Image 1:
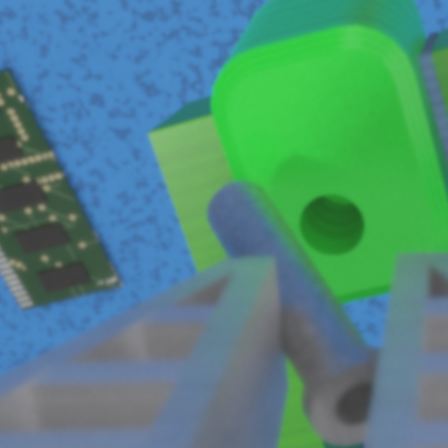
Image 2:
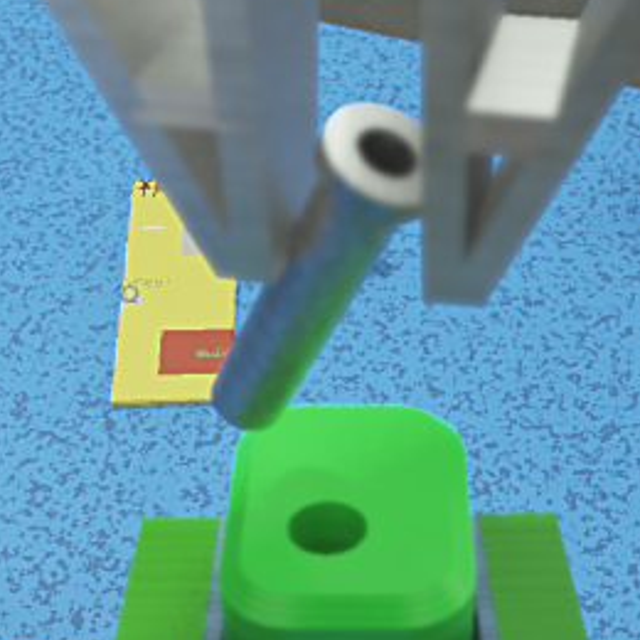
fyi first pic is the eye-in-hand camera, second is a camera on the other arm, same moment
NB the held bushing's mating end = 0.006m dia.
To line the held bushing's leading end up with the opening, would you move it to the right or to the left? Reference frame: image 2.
right
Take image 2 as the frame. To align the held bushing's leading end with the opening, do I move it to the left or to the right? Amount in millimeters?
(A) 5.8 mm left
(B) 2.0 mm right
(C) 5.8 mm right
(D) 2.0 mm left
C
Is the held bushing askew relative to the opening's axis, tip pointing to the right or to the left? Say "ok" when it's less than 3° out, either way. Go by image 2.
left
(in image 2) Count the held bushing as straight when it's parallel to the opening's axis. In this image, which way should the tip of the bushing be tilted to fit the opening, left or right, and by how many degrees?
Right, 20.2 degrees
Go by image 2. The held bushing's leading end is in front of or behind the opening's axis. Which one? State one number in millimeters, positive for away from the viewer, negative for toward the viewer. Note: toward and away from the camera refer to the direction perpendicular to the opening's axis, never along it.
6.9
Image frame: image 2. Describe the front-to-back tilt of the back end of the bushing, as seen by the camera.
Leaning toward the camera
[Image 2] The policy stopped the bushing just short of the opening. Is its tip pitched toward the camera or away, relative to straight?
Its tip is pitched away from the camera.
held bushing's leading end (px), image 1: [238, 209]
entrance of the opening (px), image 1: [332, 225]
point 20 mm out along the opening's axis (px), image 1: [311, 313]
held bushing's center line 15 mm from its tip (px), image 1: [295, 301]
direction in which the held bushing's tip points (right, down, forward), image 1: [-0.42, -0.60, 0.68]
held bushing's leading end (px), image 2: [247, 399]
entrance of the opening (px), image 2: [327, 527]
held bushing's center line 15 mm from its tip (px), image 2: [310, 287]
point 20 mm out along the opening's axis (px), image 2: [320, 311]
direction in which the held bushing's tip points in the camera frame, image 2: [-0.37, 0.51, 0.78]
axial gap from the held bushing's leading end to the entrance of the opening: 7.8 mm
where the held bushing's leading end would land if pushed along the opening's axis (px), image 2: [252, 476]
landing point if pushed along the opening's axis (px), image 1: [250, 180]
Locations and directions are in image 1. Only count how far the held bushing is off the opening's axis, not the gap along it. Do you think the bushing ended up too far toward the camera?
Yes
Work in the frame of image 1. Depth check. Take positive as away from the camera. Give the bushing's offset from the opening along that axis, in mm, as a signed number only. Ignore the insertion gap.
-1.8
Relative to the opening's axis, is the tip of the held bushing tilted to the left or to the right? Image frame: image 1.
left
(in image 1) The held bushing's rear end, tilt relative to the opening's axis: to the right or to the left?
right
